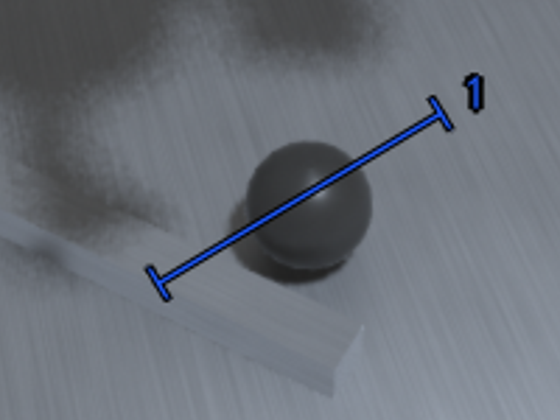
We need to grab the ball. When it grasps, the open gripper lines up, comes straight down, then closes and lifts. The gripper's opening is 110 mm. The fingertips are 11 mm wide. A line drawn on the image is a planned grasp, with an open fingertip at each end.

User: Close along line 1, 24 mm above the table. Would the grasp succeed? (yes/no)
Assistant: yes
